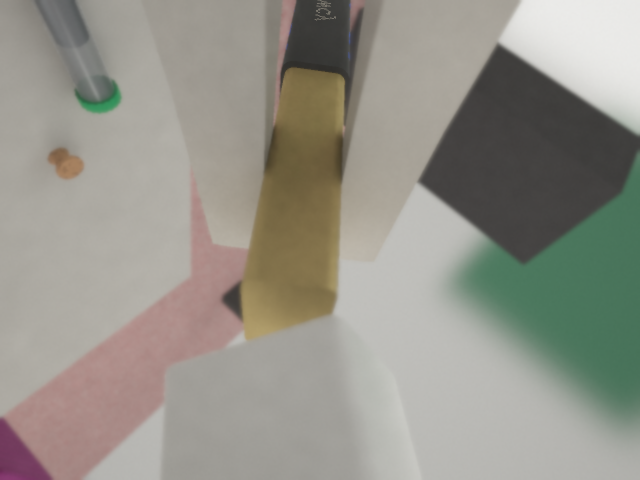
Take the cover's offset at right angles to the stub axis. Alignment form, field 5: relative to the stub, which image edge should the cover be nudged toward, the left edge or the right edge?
Left edge

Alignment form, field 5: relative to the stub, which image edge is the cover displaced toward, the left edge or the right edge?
Right edge

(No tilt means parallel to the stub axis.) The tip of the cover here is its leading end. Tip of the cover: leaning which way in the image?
Left

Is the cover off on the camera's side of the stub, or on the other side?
the other side
